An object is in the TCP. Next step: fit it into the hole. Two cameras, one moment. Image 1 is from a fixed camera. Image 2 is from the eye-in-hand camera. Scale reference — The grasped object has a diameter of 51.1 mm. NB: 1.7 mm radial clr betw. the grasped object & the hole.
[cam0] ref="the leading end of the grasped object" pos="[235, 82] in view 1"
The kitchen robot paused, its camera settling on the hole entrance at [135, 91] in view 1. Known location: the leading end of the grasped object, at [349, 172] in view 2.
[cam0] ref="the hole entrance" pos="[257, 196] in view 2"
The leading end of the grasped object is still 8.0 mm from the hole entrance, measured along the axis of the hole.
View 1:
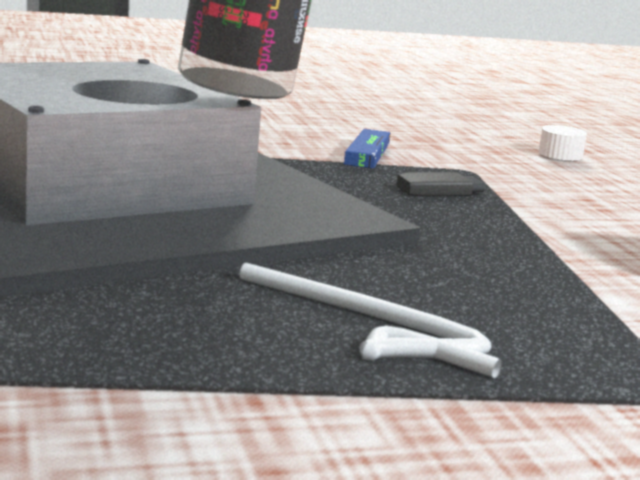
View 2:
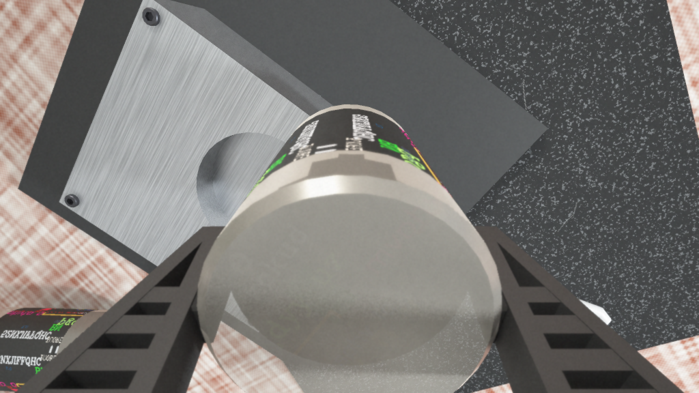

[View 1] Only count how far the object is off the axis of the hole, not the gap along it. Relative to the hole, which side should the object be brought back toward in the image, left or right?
Left

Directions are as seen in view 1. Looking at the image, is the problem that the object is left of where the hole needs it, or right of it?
It's right of it.

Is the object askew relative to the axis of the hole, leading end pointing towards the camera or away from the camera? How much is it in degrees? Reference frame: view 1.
3.8° away

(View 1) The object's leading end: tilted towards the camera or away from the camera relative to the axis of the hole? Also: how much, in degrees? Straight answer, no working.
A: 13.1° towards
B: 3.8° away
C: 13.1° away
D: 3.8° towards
B

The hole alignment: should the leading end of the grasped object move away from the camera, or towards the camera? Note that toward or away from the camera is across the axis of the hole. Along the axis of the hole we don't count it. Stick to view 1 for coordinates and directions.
away

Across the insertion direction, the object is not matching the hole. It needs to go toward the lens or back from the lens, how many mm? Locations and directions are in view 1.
Back from the lens, 5.0 mm.
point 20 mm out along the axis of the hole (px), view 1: [137, 45]
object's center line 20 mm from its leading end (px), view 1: [243, 37]
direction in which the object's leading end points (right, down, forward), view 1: [-0.21, 0.91, 0.35]
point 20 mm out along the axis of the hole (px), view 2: [238, 214]
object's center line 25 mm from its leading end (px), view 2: [349, 196]
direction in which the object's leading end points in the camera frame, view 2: [0.00, -0.36, 0.93]
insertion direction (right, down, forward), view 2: [0.13, -0.35, 0.93]
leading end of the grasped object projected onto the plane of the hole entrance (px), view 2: [352, 166]
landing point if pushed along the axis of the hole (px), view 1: [233, 100]
